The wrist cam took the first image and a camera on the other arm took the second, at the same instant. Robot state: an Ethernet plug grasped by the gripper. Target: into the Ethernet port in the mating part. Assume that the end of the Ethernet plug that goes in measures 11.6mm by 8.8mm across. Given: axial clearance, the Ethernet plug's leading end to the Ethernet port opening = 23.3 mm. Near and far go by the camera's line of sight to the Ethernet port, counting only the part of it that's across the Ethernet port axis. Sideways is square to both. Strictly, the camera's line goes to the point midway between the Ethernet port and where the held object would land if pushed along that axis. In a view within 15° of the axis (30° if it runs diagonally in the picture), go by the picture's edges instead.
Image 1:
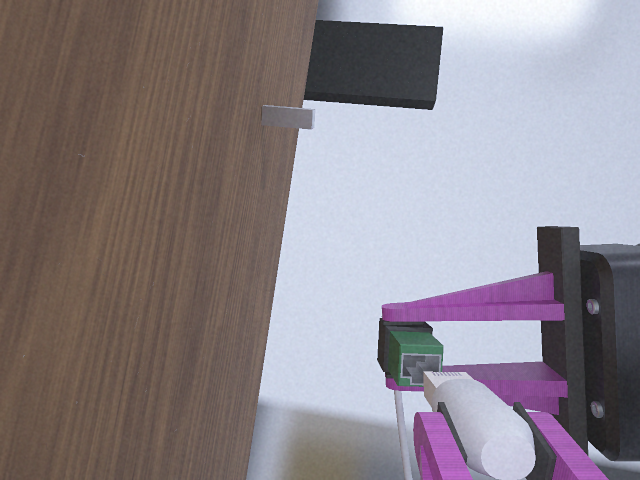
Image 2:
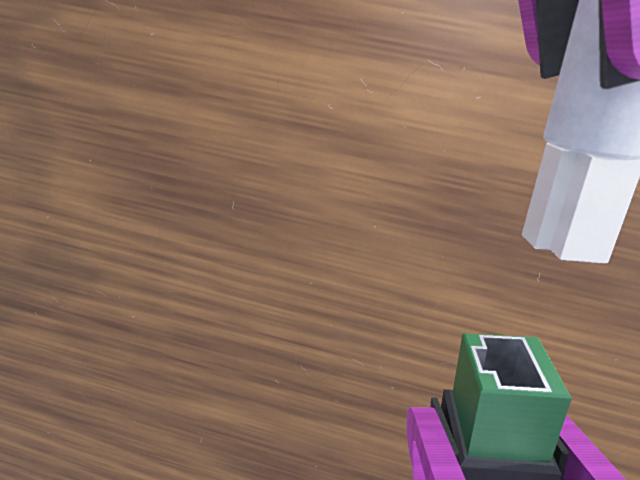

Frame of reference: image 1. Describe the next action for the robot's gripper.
Tilt the Ethernet plug's tail end 4° right and 4° down in the image, pivoting on its leading end. Turn it 3° clockwise, as seen from its tail end. Shift the Ethernet plug 4 mm down in the image. Then guide it straight in.
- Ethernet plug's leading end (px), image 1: [444, 383]
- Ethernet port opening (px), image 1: [420, 366]
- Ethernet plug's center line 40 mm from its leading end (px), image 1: [505, 454]
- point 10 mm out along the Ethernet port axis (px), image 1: [430, 377]
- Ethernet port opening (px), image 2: [512, 361]
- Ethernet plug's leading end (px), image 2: [563, 245]
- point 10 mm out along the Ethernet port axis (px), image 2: [523, 315]
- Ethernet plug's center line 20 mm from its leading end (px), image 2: [605, 111]
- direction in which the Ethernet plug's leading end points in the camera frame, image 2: [-0.06, 0.92, 0.38]
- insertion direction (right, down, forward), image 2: [0.02, 0.90, 0.43]
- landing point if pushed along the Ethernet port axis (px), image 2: [532, 361]
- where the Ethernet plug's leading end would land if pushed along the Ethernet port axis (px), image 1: [420, 355]
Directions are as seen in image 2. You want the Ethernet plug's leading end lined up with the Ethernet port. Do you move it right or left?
left
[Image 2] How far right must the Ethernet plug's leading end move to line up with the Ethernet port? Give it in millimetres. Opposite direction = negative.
-3
